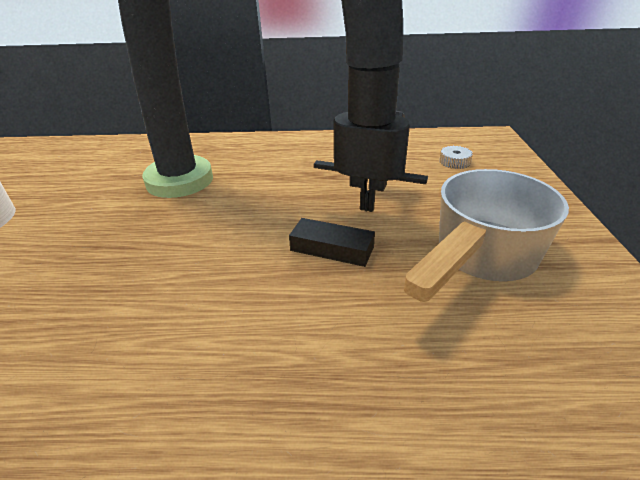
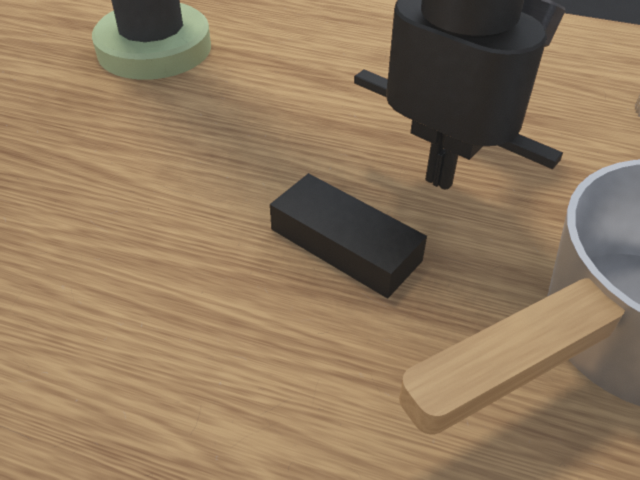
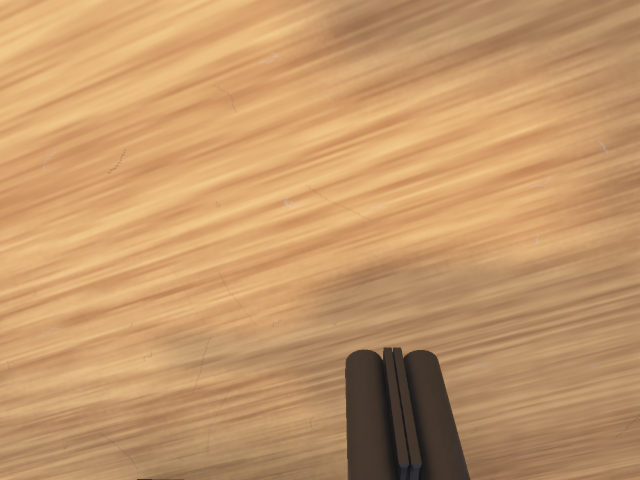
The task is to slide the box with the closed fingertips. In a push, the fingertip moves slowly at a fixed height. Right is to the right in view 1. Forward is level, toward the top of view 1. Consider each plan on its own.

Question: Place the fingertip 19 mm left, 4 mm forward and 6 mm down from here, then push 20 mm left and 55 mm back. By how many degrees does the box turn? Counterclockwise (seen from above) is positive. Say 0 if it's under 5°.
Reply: 0

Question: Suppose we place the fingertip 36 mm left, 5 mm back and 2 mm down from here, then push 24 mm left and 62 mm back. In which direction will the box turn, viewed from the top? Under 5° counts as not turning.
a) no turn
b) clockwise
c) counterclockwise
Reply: c

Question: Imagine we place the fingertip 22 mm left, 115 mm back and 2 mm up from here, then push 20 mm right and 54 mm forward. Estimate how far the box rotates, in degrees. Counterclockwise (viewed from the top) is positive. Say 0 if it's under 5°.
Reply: 31
